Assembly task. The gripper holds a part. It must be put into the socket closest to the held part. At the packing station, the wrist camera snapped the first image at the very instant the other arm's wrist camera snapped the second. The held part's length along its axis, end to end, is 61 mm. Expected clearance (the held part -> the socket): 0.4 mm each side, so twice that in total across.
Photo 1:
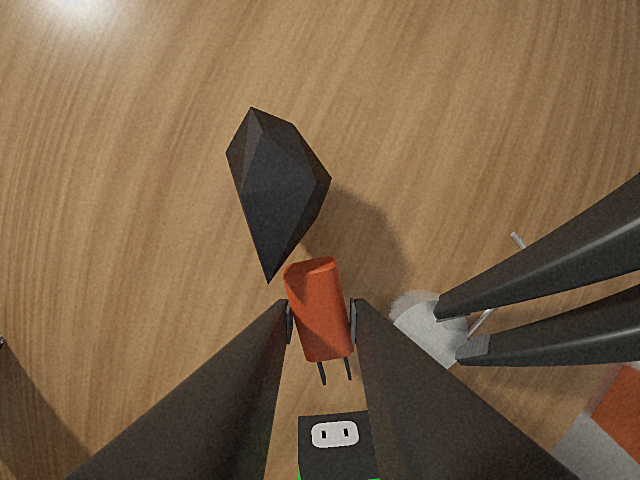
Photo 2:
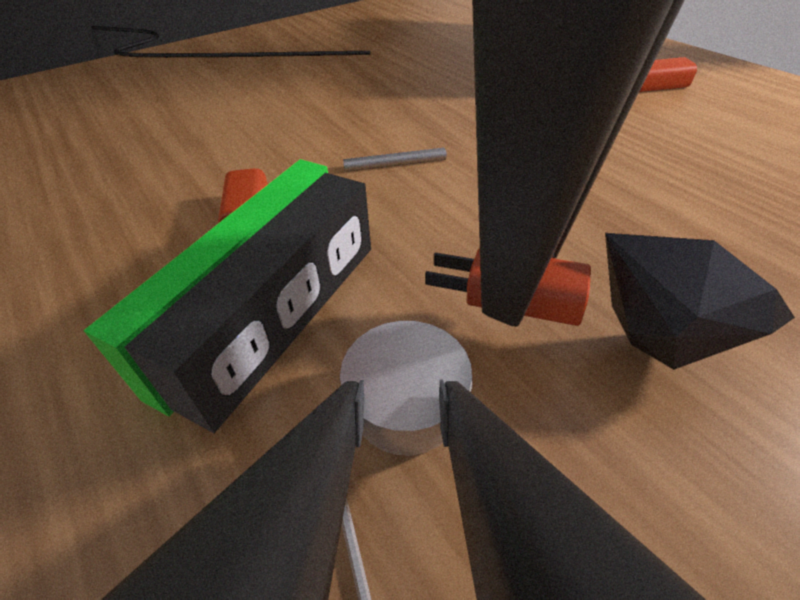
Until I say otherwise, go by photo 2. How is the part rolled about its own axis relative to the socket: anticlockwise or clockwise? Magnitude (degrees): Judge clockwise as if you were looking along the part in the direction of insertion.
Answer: 2.8° clockwise
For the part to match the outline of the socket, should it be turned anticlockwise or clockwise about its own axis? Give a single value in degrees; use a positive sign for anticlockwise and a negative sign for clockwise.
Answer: 2.8
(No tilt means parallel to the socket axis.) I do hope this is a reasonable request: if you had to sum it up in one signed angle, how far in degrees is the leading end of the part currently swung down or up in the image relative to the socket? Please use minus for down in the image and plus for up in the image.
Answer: -8.1°
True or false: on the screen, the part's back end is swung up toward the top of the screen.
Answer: True
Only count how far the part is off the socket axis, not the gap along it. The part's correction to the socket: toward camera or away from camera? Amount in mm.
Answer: Away from camera, 6.1 mm.
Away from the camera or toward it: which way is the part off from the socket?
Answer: toward
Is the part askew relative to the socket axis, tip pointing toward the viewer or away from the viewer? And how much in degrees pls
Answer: 4.4° toward
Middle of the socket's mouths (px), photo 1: (334, 433)
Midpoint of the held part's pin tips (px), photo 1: (337, 379)
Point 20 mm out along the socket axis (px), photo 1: (333, 408)
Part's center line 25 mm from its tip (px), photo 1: (326, 338)
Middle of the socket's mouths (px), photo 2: (345, 246)
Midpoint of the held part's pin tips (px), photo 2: (429, 268)
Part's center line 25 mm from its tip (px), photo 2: (489, 278)
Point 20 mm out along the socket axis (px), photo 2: (383, 258)
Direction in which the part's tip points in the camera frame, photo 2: [-0.95, -0.19, 0.27]
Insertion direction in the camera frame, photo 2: [-0.89, -0.32, 0.33]
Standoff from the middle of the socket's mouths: 43.6 mm
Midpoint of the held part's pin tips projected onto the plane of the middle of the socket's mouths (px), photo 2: (341, 239)
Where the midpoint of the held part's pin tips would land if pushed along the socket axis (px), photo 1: (340, 440)
